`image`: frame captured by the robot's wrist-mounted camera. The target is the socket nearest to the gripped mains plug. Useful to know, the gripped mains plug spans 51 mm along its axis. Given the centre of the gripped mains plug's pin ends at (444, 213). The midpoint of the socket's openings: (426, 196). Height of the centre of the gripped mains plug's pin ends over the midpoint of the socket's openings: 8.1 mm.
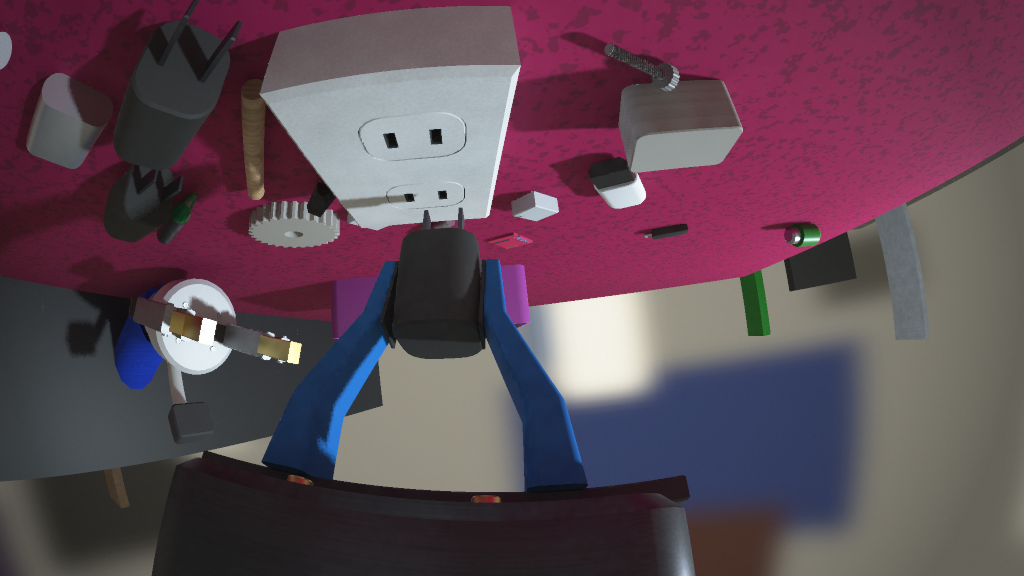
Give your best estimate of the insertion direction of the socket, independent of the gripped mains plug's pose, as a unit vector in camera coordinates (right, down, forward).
[-0.10, -0.98, 0.16]
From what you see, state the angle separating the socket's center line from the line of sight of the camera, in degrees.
66°
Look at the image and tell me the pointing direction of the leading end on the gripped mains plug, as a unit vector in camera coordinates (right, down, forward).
[-0.07, -0.85, 0.53]
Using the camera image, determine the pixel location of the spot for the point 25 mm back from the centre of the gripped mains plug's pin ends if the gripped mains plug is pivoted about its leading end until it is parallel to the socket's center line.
(448, 279)
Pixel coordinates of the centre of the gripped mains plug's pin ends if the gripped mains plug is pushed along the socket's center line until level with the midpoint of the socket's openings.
(443, 193)
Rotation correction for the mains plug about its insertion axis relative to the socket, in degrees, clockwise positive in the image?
+6
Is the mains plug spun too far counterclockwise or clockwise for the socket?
Counterclockwise
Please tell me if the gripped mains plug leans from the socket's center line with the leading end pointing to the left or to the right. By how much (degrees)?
right, 5°
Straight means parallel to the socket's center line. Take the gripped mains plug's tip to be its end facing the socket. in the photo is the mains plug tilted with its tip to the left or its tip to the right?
right
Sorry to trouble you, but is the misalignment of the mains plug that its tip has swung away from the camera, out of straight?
Yes
